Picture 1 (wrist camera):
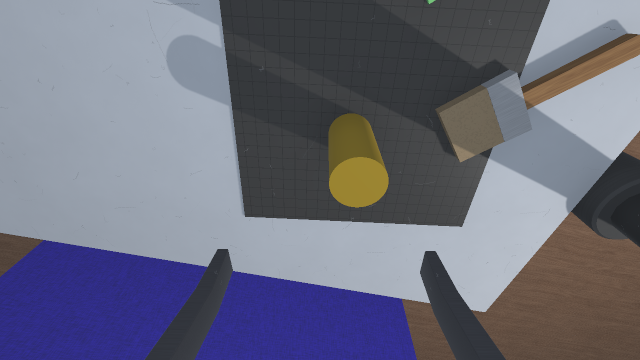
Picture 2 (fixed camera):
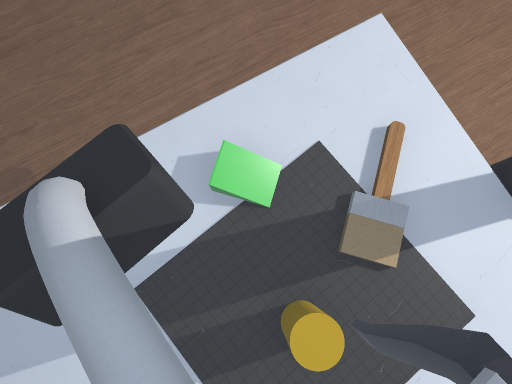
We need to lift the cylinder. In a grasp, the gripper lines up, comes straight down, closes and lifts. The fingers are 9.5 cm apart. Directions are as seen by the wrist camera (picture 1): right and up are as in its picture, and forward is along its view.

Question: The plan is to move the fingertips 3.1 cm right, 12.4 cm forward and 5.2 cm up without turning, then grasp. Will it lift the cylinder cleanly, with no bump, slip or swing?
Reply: Yes.

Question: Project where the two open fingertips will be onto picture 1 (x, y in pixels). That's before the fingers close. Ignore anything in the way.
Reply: (304, 166) and (408, 167)

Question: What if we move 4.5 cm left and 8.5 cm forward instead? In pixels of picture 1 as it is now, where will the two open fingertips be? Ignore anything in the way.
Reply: (206, 230) and (326, 231)

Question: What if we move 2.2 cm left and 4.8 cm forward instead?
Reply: (219, 239) and (363, 241)
